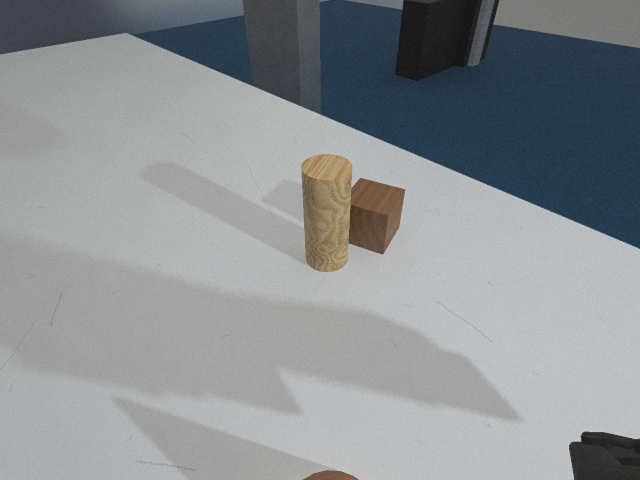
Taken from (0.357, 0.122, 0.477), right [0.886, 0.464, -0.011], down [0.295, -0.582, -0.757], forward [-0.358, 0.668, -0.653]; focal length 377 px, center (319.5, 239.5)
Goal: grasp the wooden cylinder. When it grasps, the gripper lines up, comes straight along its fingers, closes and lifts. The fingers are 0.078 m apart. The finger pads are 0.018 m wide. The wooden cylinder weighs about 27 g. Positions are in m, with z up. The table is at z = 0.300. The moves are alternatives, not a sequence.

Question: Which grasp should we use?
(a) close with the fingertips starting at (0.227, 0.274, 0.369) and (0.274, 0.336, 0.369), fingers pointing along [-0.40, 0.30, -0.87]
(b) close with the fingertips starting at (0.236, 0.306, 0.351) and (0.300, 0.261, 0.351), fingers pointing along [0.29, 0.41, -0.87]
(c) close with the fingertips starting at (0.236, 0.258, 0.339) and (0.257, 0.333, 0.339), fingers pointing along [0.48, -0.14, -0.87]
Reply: (b)

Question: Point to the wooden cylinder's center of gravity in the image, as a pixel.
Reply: (326, 216)

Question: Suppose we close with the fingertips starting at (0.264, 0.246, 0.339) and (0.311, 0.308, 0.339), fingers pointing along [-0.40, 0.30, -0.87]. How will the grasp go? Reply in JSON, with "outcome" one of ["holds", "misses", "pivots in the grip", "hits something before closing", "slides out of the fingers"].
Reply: {"outcome": "slides out of the fingers"}

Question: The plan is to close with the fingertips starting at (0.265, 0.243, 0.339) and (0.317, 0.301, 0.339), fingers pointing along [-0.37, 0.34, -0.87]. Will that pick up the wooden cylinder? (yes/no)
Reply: no

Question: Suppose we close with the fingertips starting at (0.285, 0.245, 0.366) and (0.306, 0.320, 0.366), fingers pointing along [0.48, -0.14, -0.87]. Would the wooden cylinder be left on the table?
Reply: Yes.
